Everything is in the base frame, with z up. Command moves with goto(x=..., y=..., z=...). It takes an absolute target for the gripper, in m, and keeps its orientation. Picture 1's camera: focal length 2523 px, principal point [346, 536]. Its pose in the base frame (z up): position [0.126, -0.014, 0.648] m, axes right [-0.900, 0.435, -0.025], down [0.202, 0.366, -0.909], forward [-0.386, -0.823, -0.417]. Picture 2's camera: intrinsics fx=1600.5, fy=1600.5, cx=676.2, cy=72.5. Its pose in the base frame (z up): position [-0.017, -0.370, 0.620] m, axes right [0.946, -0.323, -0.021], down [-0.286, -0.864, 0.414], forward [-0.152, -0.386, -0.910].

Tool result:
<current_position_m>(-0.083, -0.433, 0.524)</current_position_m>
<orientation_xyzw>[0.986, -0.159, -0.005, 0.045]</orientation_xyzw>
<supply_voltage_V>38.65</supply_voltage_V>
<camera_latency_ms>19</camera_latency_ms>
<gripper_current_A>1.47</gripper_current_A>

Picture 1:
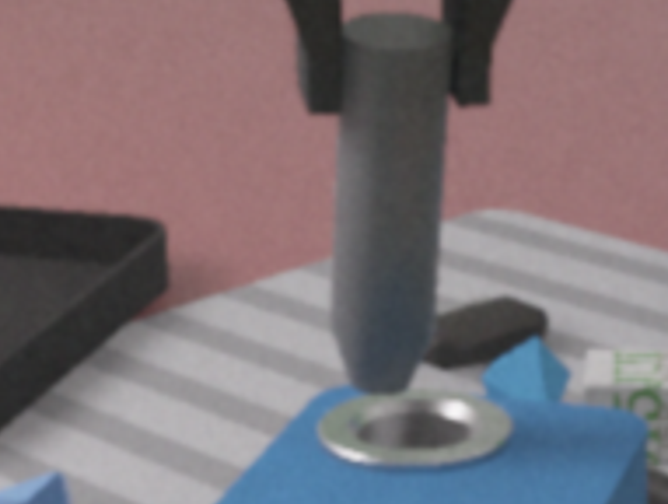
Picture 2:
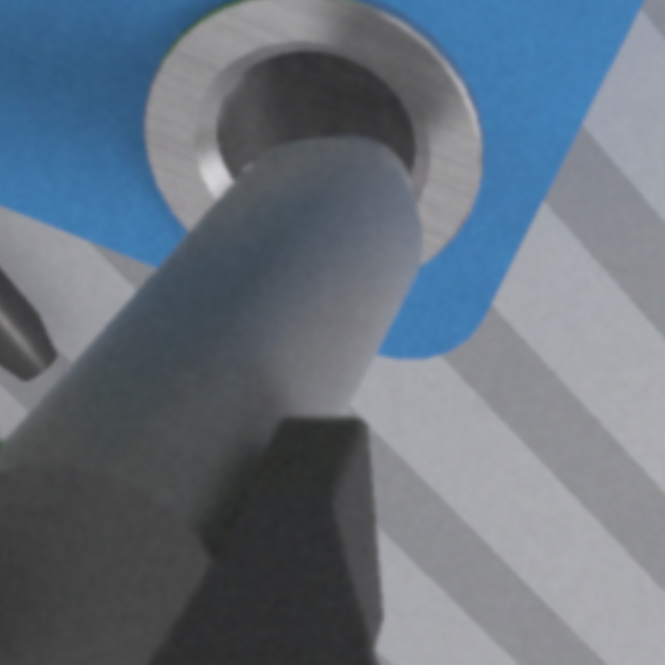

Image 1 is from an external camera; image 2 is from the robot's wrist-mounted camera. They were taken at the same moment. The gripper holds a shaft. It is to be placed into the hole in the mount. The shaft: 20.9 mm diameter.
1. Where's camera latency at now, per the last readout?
19 ms
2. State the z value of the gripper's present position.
0.524 m
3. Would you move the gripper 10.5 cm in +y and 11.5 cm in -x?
goto(x=-0.198, y=-0.328, z=0.524)
